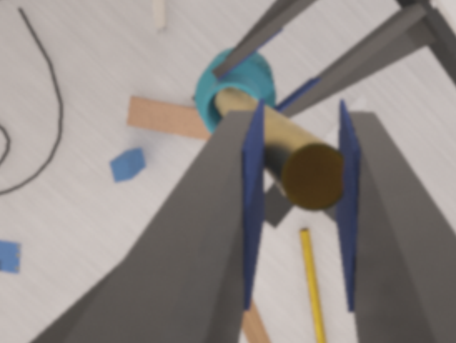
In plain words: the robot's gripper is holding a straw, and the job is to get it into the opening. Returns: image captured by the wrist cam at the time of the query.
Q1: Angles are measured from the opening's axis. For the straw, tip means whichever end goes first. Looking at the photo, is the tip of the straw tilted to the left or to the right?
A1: To the left.

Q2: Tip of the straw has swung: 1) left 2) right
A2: 1

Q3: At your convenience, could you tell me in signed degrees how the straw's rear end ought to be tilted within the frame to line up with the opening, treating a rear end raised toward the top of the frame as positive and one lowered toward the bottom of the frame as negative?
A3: -4°

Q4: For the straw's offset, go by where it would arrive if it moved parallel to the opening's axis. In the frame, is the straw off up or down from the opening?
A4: up

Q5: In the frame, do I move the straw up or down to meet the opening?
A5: down
